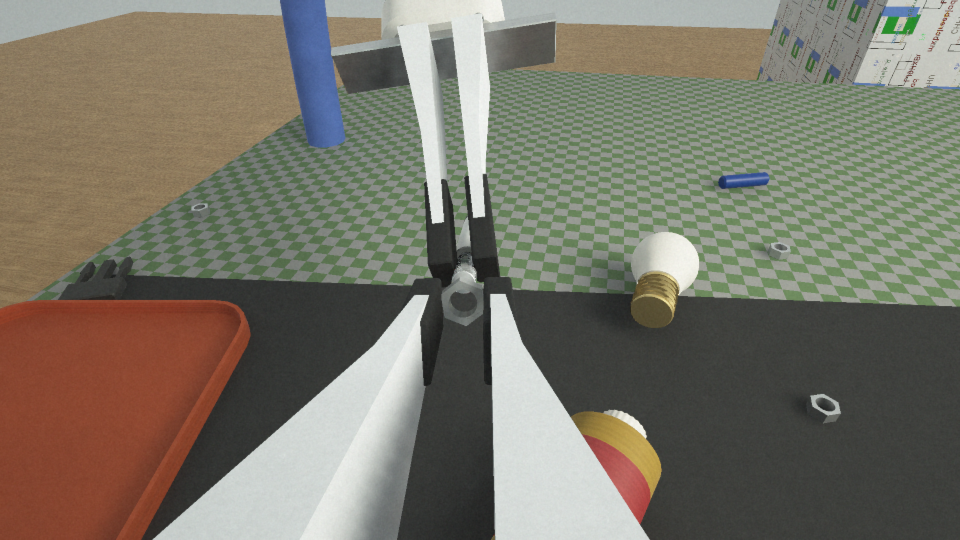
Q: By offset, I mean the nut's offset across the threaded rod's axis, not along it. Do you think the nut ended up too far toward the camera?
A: No
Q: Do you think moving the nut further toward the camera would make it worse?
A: No
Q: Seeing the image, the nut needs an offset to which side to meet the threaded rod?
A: The left
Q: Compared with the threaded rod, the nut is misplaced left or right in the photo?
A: Right
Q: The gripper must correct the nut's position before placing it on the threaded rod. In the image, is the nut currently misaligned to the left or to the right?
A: To the right
